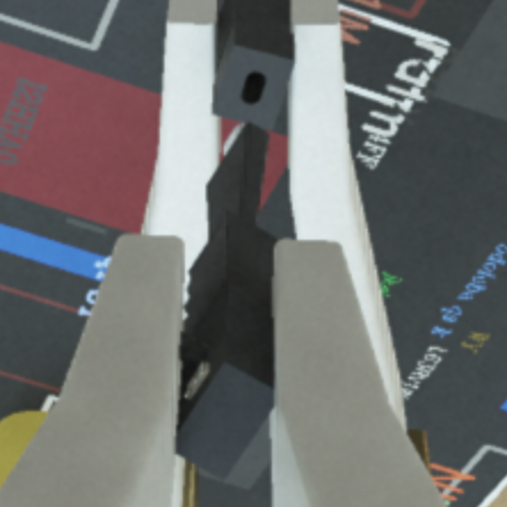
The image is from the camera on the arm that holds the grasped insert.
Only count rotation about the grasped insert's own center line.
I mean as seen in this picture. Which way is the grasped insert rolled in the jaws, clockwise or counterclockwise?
Clockwise

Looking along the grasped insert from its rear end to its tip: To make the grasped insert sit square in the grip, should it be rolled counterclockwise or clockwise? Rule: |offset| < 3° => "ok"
Counterclockwise
